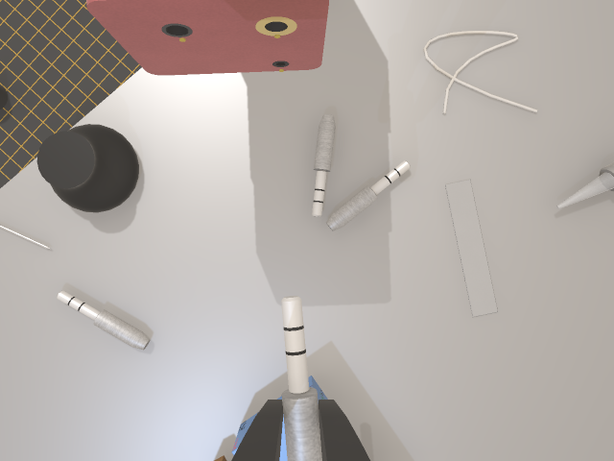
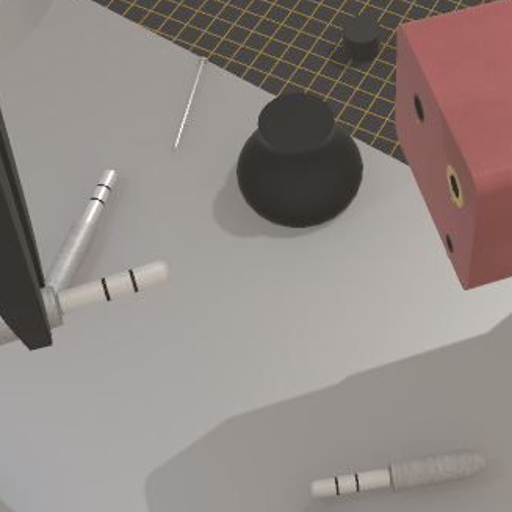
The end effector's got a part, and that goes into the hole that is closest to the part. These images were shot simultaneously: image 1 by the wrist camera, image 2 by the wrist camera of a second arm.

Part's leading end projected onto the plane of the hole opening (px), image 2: x=456, y=189
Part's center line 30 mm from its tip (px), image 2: x=57, y=305
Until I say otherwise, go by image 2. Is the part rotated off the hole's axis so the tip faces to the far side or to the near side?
Far side
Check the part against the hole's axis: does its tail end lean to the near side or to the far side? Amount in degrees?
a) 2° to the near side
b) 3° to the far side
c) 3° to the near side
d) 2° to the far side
a
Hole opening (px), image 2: x=454, y=186
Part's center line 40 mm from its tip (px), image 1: x=302, y=424
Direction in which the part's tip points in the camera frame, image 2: [0.92, -0.27, 0.27]
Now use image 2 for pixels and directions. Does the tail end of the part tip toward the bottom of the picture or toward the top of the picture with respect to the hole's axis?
Down
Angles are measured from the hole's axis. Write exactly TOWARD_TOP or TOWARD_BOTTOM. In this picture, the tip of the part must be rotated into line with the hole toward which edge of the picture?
TOWARD_BOTTOM
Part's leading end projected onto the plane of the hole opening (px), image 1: x=280, y=26
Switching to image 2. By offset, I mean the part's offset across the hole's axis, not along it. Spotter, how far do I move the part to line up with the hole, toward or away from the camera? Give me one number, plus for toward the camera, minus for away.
-0.8 mm
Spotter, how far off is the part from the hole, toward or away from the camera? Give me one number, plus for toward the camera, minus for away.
+0.8 mm
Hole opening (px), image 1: x=276, y=26
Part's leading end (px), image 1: x=290, y=296
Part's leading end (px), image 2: x=167, y=269
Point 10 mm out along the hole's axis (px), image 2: x=422, y=195
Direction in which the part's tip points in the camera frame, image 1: [-0.09, -1.00, 0.00]
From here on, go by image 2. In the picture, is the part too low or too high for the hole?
It's too low in the picture.
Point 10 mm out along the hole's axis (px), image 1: x=277, y=58
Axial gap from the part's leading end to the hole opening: 84.5 mm
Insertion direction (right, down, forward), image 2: [0.94, -0.24, 0.24]
